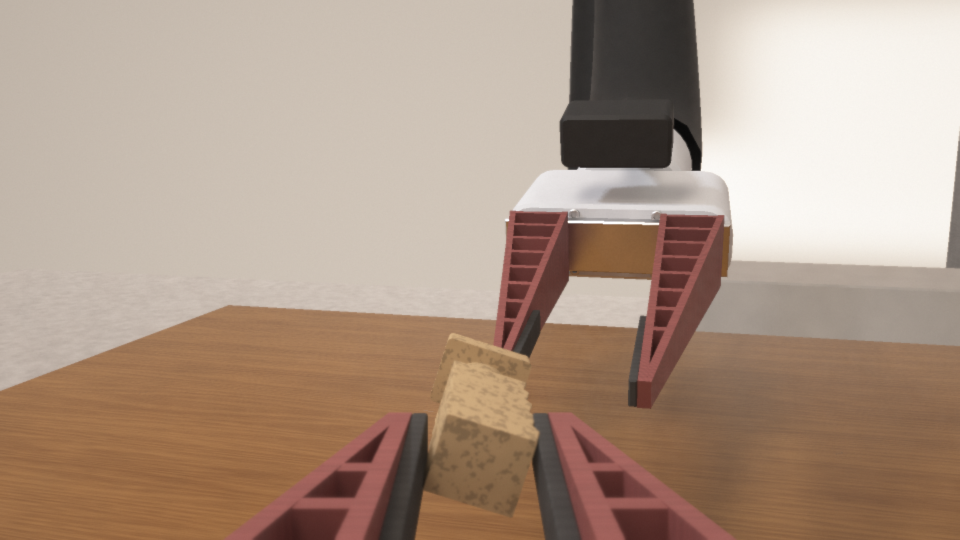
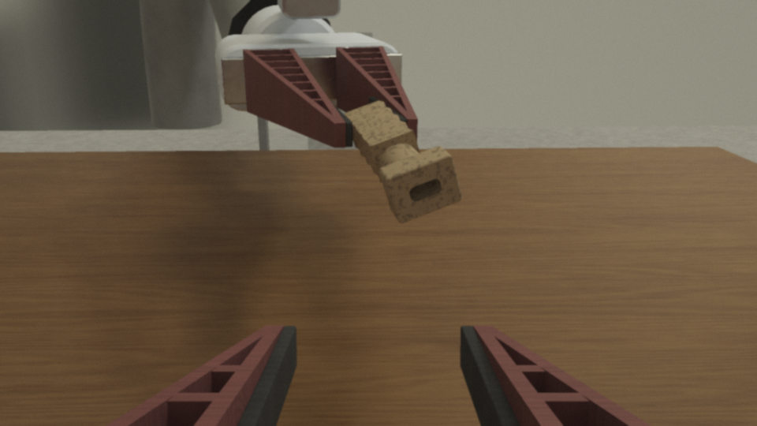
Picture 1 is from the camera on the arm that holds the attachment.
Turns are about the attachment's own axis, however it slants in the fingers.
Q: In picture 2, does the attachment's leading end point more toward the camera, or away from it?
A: Toward

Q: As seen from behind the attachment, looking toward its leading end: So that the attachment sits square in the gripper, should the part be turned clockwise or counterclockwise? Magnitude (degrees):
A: Counterclockwise, 18°
